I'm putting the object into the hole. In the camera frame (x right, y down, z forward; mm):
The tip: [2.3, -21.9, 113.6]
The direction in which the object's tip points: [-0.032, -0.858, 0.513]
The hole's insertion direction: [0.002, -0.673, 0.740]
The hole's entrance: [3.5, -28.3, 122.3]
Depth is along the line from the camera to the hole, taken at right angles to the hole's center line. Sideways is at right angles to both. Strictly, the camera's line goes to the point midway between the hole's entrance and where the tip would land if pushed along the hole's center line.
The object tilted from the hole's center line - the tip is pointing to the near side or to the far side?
near side
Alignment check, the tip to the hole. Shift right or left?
right
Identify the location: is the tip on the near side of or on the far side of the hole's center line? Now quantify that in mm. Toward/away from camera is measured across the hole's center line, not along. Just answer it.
near side, 1.2 mm
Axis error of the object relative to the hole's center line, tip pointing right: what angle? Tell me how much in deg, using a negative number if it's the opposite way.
-1
